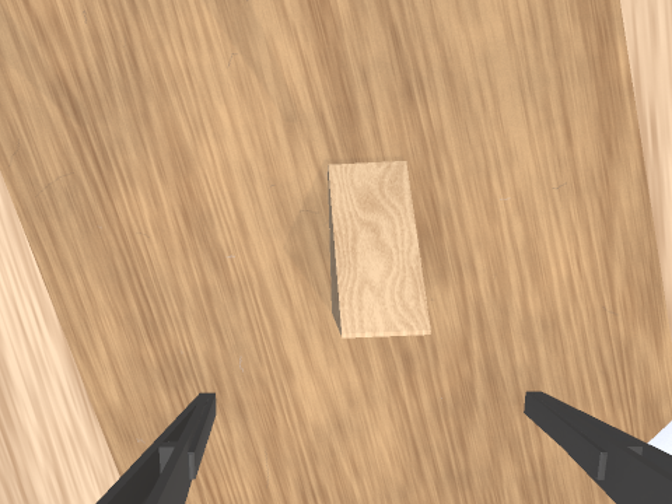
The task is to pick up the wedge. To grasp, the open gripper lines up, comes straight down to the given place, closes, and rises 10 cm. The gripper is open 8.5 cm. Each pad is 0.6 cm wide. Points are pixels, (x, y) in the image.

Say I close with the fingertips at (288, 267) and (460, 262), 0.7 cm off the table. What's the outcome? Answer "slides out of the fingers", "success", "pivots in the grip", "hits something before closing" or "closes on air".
success
